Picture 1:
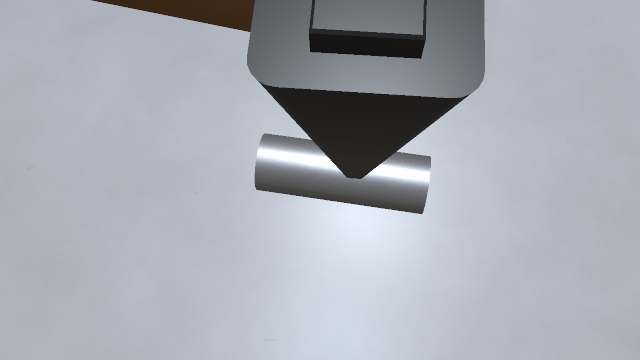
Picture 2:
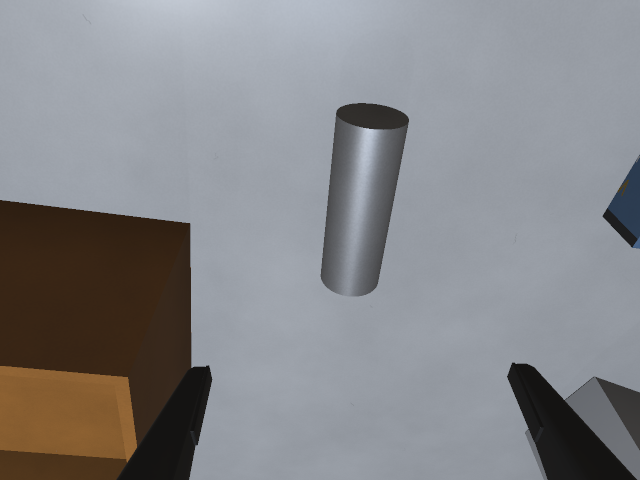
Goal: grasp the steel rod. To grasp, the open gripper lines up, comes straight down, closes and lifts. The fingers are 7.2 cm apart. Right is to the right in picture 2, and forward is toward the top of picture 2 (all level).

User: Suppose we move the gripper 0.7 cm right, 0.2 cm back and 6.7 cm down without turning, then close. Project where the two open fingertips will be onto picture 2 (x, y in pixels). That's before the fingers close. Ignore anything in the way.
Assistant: (264, 225) and (463, 223)

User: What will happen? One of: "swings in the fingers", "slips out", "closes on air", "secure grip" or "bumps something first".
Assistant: closes on air
